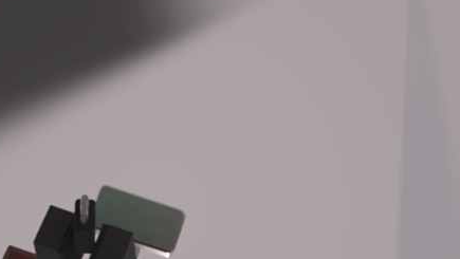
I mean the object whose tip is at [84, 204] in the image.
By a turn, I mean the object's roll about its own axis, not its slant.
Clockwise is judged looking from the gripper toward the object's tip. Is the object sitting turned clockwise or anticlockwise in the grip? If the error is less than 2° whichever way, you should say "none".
clockwise

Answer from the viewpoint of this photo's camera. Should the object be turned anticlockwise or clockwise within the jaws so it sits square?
clockwise
